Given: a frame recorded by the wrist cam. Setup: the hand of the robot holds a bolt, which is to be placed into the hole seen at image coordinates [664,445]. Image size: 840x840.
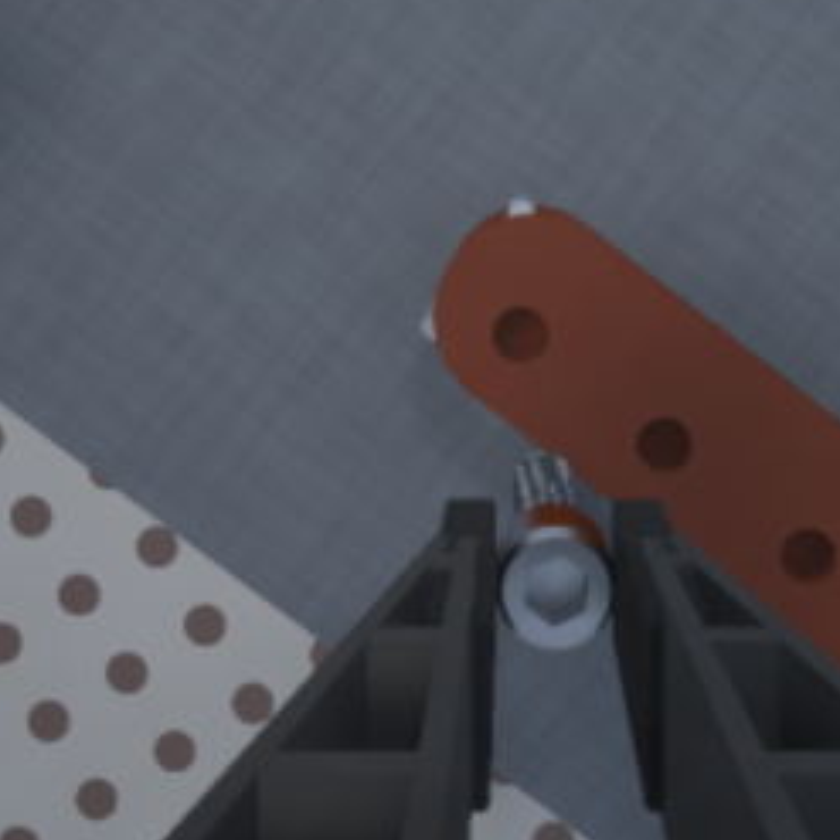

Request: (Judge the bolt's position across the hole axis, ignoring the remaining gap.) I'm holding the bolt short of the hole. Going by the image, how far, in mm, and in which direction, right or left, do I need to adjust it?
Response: 23.0 mm, right

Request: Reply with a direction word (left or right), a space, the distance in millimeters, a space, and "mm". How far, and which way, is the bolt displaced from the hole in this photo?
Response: left 23.0 mm

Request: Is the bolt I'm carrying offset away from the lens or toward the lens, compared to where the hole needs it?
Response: It's offset toward the lens.
